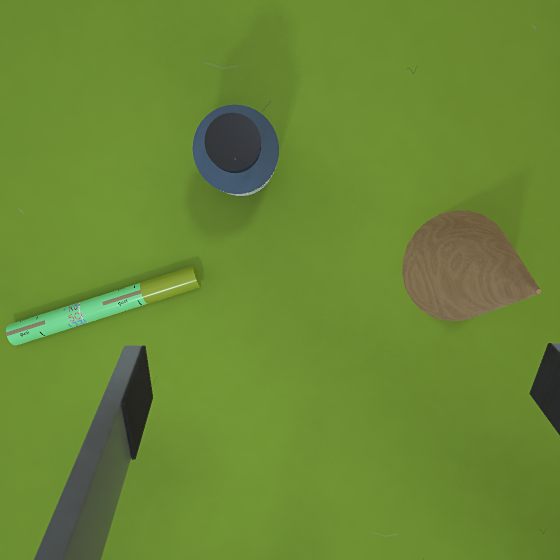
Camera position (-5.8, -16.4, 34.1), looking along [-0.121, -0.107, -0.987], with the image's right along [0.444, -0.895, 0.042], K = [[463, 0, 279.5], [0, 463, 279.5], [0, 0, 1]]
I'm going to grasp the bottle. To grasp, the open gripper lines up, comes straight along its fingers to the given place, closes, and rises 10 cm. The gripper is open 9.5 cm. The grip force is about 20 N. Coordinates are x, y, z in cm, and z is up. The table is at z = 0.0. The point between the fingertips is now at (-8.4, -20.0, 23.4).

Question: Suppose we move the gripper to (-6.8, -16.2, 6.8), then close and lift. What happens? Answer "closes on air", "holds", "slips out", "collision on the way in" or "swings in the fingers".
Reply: closes on air

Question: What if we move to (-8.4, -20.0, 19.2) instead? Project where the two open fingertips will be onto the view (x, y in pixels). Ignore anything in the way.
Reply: (179, 327) and (464, 326)

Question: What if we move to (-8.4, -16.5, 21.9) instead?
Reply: (40, 297) and (398, 297)

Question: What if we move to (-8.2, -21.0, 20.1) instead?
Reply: (206, 343) and (505, 341)

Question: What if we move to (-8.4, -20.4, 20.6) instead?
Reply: (184, 344) and (494, 342)

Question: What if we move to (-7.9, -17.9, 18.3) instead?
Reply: (132, 282) and (408, 282)

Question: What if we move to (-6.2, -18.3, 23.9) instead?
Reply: (111, 262) and (534, 263)

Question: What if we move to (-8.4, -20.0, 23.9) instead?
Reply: (144, 380) and (549, 377)
